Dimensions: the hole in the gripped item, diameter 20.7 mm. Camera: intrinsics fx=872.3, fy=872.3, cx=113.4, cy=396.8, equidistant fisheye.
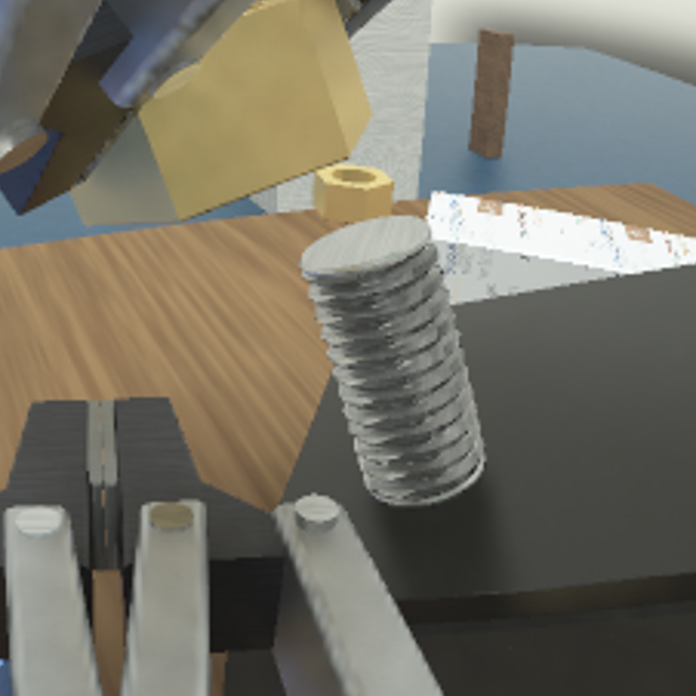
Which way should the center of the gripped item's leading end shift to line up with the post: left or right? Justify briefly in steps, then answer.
Leading end at (232, 168), post at (363, 240)
Gap along the axis ≈ 18.3 mm
Pushed straight on, it lands at (281, 308)
Its miss has a component of 98.5 px left
Scale that way ≈ 7.6 px/mm
Offset = 98.5 / 7.6 = 13.0 mm
=> Right

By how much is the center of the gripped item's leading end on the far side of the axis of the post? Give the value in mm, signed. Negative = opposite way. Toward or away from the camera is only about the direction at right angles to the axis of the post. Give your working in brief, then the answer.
Leading end at (232, 168), post at (363, 240)
Gap along the axis ≈ 18.3 mm
Pushed straight on, it lands at (281, 308)
Its miss has a component of 39.9 px toward the camera
Scale that way ≈ 2.5 px/mm
Offset = 39.9 / 2.5 = 16.0 mm
=> -16.0

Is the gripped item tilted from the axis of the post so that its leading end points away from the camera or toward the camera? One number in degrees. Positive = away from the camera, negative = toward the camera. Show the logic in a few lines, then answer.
If it were straight, the gripped item would be seen about 79° from end-on
It's seen about 79° from end-on
Its tail end leans 79 - 79 = 0°
=> 0

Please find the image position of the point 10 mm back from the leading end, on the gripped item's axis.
(202, 88)

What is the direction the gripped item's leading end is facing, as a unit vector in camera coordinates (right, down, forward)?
[0.36, 0.85, 0.38]

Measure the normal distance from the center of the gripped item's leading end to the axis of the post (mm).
20.6

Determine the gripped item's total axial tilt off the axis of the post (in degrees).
1
